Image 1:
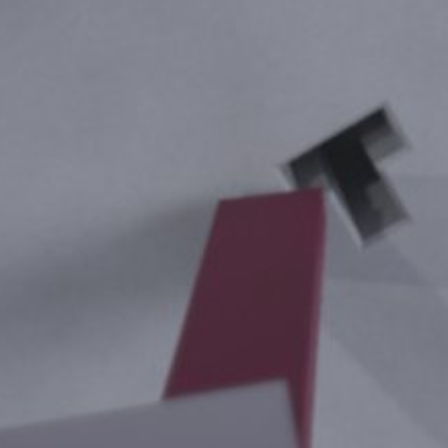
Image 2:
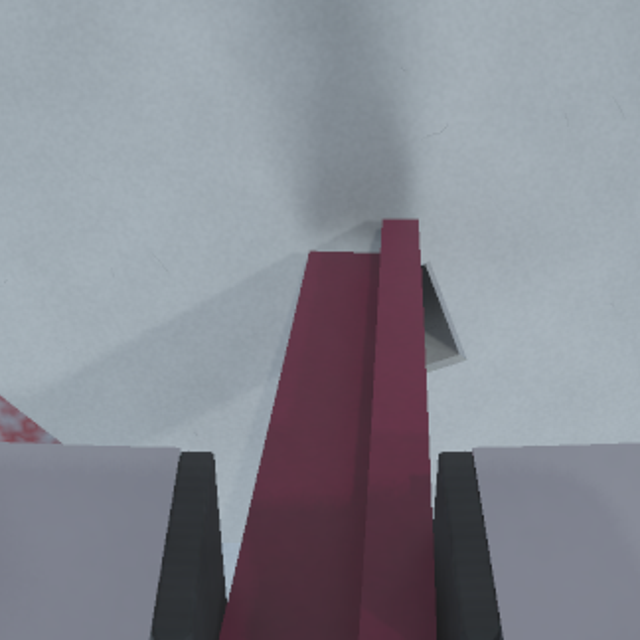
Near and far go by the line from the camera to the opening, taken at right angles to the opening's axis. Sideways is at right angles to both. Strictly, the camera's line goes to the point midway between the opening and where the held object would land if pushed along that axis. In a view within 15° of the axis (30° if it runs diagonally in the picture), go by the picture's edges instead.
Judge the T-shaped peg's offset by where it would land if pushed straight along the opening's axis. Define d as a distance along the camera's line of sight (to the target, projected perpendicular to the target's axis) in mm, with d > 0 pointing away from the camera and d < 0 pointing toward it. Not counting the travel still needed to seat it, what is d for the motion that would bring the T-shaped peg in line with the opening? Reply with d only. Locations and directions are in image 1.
-2
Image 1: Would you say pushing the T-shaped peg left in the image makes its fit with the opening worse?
Yes
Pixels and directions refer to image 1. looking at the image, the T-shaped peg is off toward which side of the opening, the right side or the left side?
the left side
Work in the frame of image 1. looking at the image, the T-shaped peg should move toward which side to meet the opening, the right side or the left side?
the right side
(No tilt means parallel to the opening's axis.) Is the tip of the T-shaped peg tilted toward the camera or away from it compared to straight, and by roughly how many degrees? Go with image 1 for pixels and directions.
Toward the camera, 2.0°
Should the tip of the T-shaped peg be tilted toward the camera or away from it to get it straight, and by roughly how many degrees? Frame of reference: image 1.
Away from the camera, 2.0°
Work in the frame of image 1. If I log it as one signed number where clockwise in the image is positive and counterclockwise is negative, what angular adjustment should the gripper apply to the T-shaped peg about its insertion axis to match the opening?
-20.8°
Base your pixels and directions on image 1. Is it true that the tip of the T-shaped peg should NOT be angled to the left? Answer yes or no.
no
